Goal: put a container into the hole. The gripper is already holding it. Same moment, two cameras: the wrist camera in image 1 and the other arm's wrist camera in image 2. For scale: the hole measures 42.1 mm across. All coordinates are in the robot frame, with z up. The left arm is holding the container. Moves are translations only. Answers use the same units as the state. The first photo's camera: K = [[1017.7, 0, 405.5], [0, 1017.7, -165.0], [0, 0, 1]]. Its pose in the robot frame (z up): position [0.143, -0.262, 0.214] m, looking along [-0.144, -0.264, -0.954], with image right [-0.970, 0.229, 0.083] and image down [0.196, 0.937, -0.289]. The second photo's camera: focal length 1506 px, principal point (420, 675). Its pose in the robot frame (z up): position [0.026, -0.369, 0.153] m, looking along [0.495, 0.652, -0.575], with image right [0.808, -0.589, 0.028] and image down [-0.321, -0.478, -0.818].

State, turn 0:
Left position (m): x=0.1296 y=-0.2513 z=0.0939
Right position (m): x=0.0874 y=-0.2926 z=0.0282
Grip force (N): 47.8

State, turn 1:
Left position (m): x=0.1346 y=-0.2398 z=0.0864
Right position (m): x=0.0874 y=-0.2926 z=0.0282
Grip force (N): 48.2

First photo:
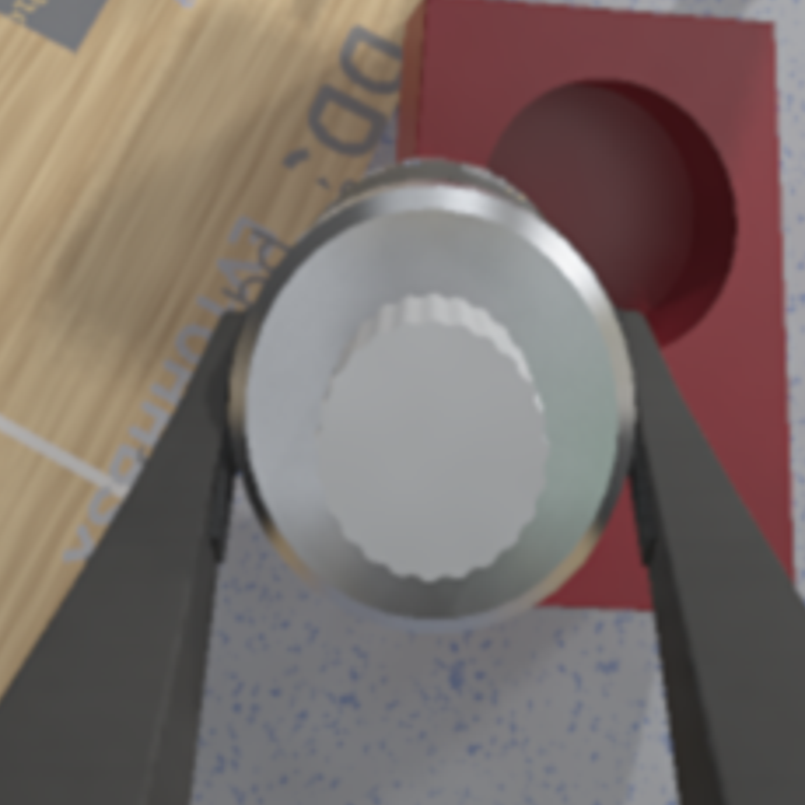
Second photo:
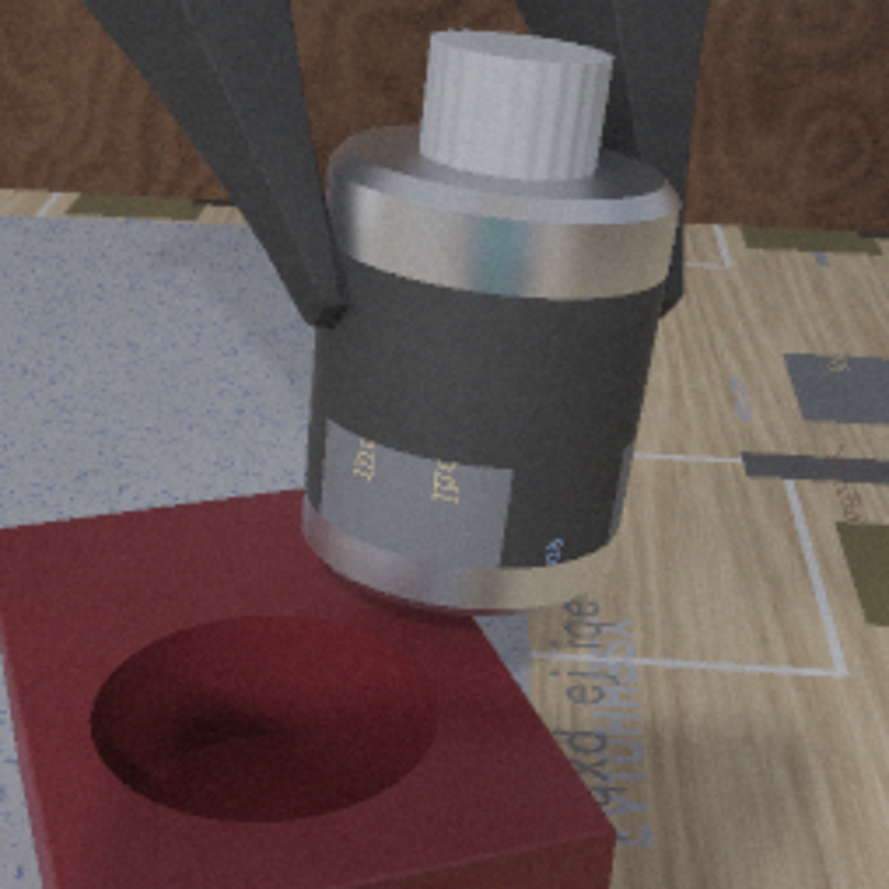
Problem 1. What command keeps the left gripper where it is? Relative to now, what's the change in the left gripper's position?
x=0.0000 y=0.0000 z=0.0000
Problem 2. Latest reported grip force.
48.2 N
